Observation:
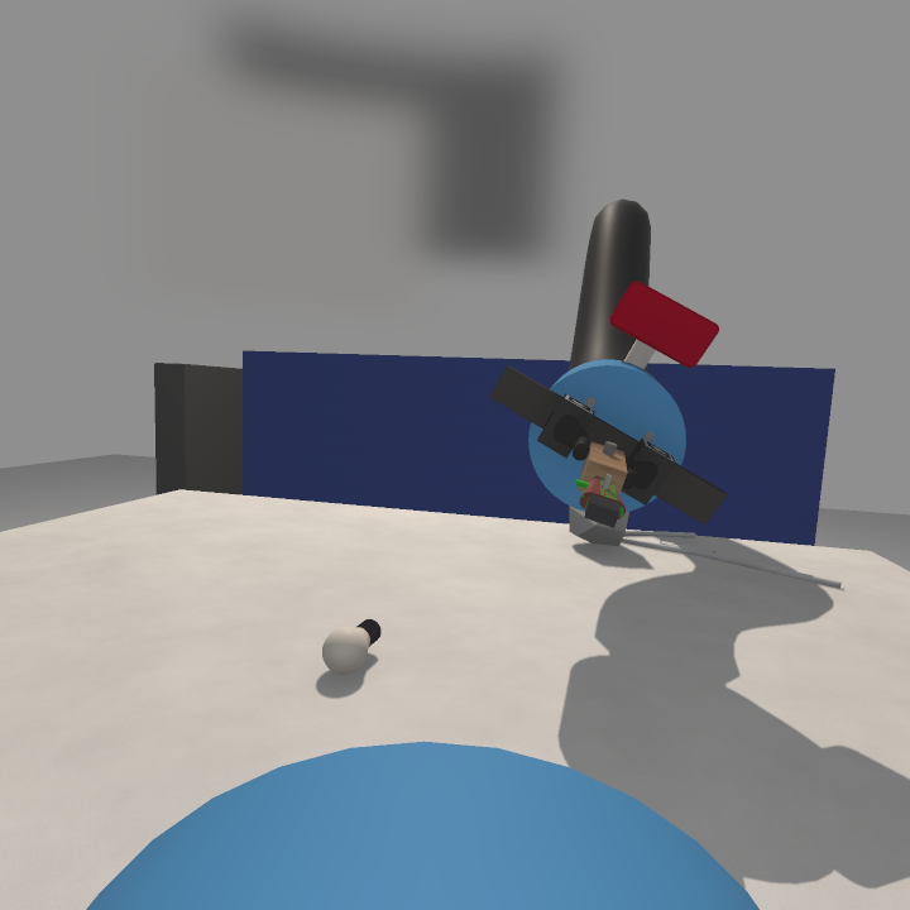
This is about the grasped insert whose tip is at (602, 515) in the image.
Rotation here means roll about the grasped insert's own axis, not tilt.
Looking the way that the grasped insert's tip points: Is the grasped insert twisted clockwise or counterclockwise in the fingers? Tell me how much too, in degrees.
clockwise, 13 degrees

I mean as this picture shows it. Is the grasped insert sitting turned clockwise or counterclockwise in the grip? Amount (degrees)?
counterclockwise, 13 degrees
